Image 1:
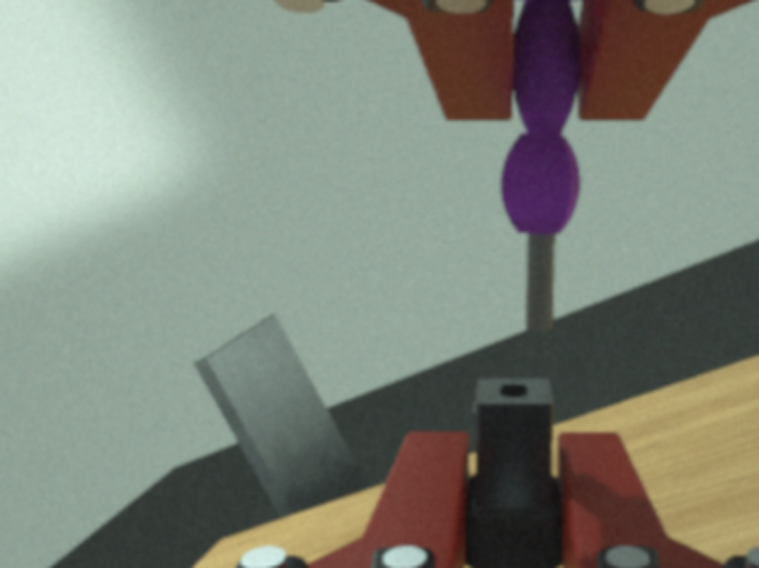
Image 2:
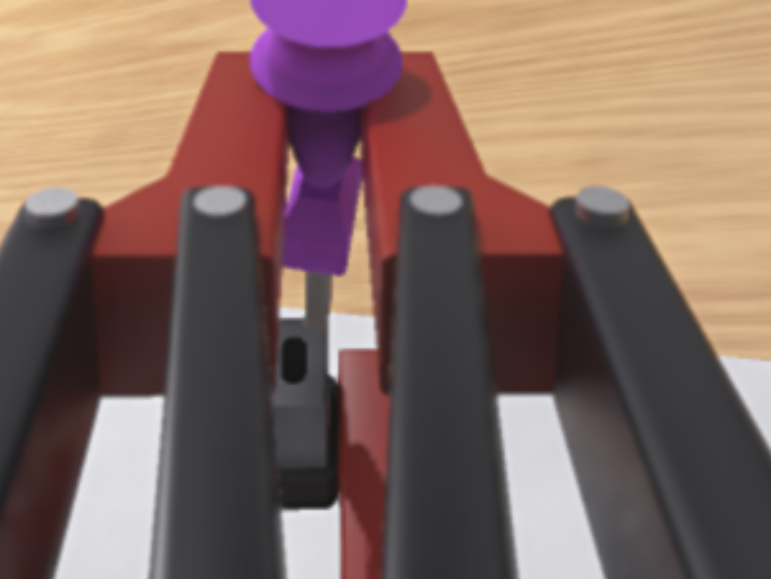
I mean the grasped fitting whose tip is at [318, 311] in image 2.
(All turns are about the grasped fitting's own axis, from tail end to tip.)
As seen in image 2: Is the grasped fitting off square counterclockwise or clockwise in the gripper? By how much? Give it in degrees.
clockwise, 9°
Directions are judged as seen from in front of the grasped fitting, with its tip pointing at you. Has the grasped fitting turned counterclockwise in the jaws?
yes
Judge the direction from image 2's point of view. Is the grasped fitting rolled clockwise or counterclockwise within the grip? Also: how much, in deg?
clockwise, 9°
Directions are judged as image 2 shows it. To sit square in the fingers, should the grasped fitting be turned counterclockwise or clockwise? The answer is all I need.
counterclockwise
